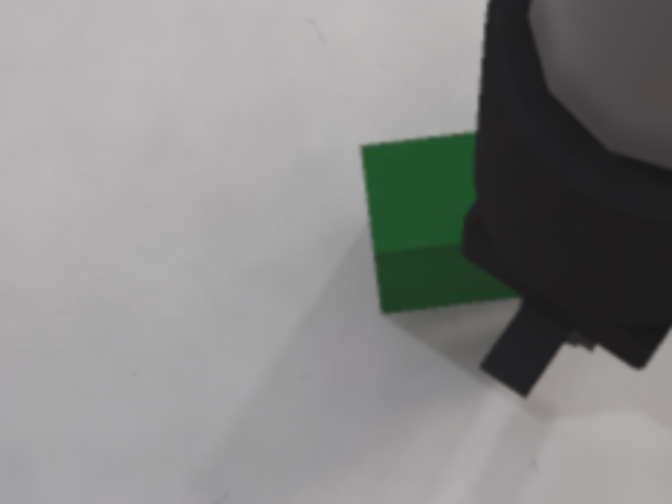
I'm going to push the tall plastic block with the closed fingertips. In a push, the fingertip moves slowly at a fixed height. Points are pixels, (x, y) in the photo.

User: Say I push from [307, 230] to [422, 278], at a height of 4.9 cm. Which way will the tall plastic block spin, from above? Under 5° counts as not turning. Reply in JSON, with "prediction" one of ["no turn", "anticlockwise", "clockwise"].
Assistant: {"prediction": "anticlockwise"}
